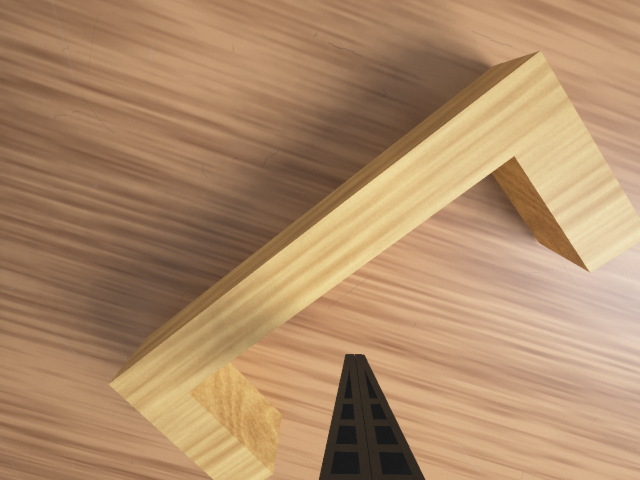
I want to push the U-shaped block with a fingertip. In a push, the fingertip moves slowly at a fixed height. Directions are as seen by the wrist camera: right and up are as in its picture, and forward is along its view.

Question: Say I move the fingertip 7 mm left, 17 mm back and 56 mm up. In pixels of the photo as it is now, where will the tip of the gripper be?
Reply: (334, 205)

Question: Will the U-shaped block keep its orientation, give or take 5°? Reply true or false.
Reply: true

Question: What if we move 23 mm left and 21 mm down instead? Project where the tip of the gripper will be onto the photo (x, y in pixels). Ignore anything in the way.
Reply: (287, 429)

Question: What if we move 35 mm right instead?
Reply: (454, 369)

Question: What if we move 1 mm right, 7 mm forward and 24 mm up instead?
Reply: (354, 298)

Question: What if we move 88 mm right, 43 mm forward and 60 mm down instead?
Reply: (538, 471)

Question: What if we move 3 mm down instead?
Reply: (354, 379)
